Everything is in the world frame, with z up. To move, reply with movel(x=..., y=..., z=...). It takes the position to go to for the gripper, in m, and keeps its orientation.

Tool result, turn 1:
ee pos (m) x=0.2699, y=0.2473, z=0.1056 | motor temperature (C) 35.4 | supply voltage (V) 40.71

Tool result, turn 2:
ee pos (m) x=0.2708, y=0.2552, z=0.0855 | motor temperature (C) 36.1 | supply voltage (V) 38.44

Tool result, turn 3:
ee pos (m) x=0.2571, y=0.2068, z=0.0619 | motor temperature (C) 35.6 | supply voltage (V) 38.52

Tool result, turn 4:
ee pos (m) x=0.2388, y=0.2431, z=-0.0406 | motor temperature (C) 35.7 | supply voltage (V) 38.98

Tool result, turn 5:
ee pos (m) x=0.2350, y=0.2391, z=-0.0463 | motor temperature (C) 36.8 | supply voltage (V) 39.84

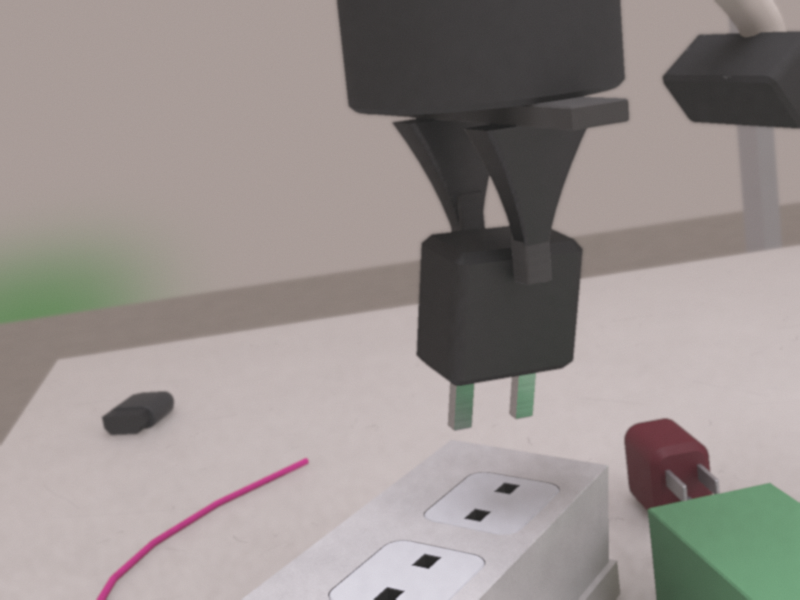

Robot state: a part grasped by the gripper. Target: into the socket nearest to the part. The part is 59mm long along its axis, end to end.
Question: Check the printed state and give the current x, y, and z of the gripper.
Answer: x=0.2350, y=0.2391, z=-0.0463
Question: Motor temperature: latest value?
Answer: 36.8 C
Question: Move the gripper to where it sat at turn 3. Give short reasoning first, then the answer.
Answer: Now at x=0.2350, y=0.2391, z=-0.0463
Move by x=0.0221, y=-0.0323, z=0.1082
x: 0.2350 + 0.0221 = 0.2571
y: 0.2391 - 0.0323 = 0.2068
z: -0.0463 + 0.1082 = 0.0619
Answer: movel(x=0.2571, y=0.2068, z=0.0619)
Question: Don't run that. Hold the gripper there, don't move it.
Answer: movel(x=0.2350, y=0.2391, z=-0.0463)
